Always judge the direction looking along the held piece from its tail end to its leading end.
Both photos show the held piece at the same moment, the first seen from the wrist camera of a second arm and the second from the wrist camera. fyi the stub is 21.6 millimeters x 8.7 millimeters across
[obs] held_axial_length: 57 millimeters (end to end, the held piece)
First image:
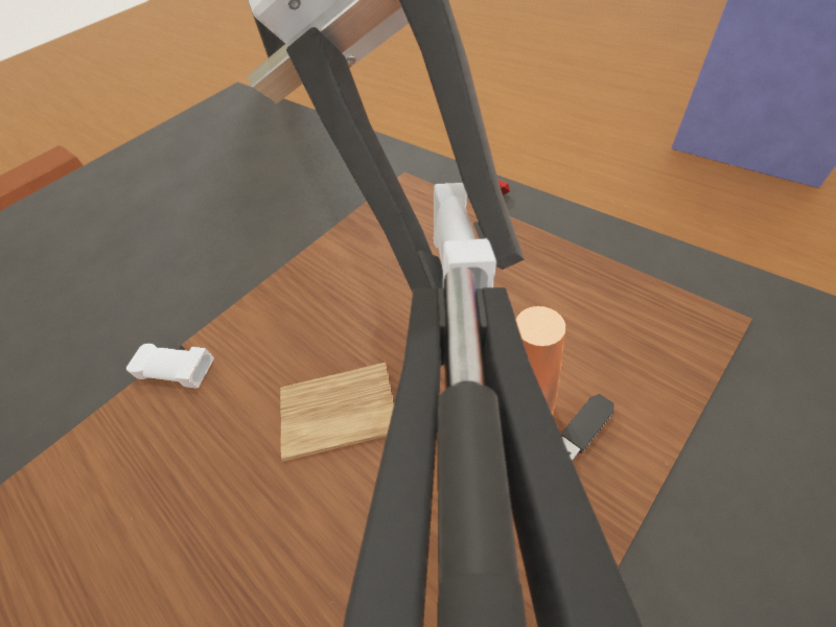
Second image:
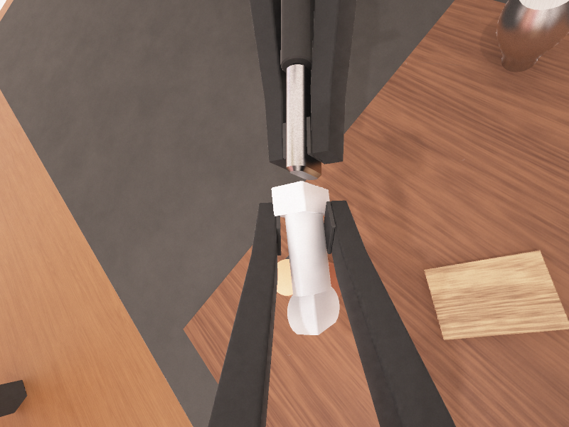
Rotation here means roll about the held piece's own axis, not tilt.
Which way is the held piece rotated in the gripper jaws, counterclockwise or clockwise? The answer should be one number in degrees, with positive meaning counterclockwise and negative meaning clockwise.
31
